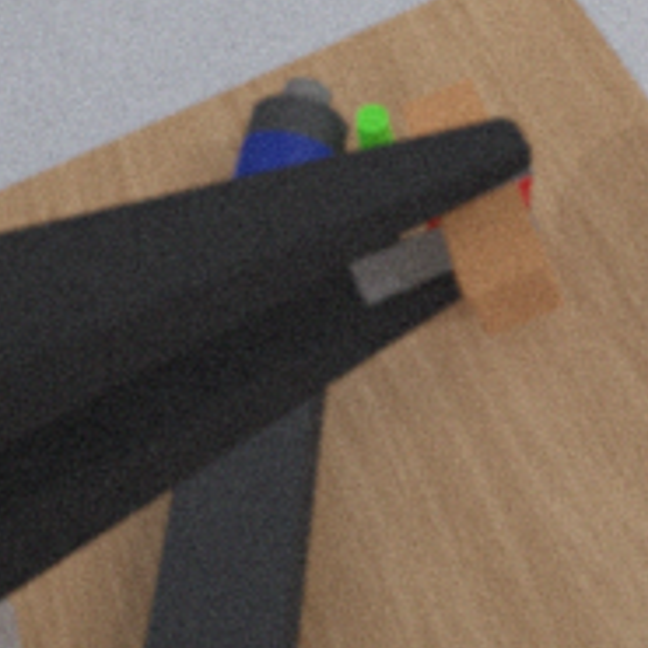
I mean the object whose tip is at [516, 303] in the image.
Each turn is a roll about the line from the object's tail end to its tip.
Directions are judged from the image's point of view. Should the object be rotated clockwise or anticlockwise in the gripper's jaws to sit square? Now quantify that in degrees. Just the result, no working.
Clockwise, 11.7°
